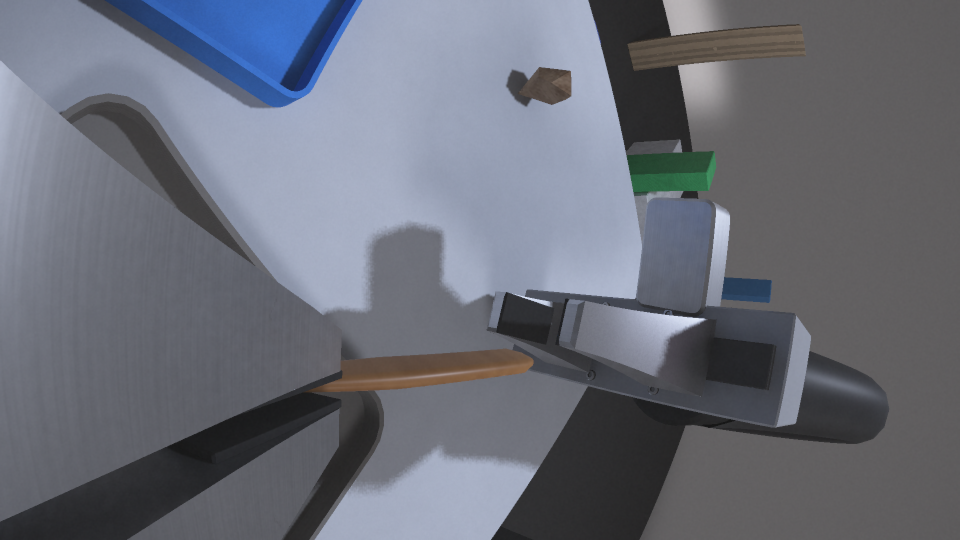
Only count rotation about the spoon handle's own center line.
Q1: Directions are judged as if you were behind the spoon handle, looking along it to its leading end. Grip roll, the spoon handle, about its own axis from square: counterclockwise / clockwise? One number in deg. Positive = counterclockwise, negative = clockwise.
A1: -13
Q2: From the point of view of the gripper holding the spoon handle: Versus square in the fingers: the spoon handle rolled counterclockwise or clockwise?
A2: clockwise
